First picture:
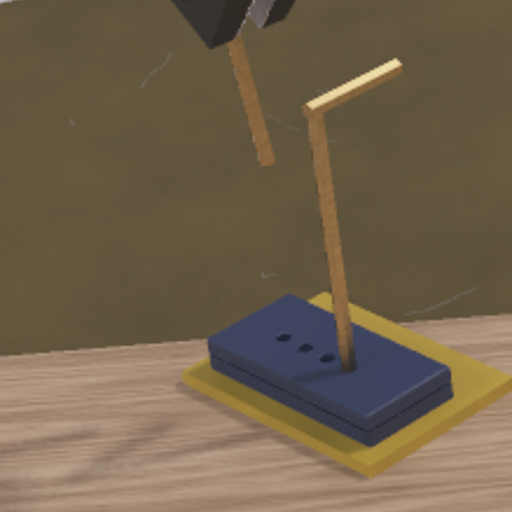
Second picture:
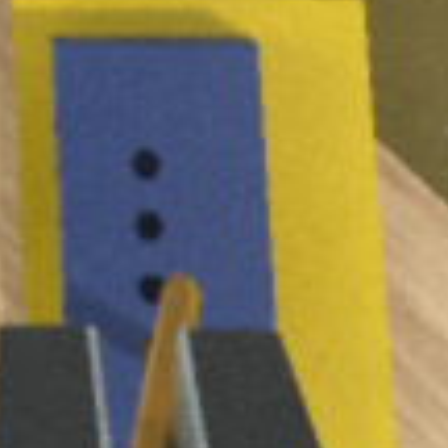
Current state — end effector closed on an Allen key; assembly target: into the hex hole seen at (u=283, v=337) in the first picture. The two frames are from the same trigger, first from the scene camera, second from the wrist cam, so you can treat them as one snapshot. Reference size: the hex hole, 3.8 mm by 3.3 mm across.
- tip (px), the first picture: [267, 162]
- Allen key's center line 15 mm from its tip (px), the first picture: [250, 101]
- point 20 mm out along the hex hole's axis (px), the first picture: [271, 257]
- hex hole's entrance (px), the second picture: [146, 164]
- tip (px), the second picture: [181, 291]
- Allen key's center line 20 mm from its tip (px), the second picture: [171, 352]
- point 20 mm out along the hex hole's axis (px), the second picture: [159, 201]
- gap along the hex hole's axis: 43.5 mm
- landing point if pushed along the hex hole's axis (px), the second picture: [148, 193]
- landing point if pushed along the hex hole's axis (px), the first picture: [294, 342]

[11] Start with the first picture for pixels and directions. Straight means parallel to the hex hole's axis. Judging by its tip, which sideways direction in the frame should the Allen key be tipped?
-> Left

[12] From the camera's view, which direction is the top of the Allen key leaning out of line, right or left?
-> Left

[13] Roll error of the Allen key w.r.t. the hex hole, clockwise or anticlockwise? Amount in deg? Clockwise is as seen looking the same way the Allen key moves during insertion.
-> Hard to tell from this view: probably between 13° clockwise and 20° anticlockwise. I'd look again from closer, or from another side.

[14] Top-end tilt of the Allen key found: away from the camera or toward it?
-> The top end is tilted 4° toward the camera.

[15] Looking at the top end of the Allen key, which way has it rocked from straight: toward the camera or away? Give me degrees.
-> Toward the camera, 4°

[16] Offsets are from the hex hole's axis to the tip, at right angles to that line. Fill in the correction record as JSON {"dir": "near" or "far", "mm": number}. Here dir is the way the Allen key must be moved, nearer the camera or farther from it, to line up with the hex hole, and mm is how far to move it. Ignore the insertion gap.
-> {"dir": "far", "mm": 2.5}

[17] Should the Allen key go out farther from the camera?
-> Yes
